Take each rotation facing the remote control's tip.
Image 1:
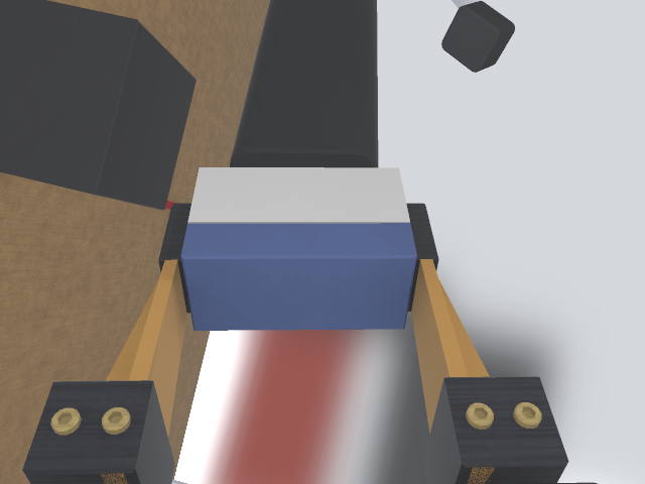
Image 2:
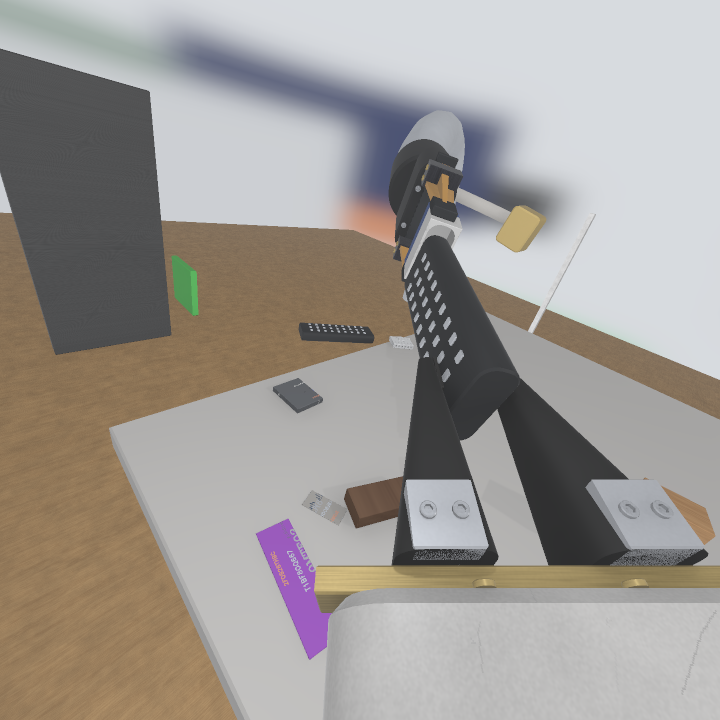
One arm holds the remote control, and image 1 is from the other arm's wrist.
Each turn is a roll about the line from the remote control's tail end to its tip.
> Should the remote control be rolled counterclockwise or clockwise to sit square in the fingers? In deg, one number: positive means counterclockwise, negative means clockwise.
-19.1

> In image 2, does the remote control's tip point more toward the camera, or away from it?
away

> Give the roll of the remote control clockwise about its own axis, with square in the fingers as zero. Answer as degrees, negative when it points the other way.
-19.1
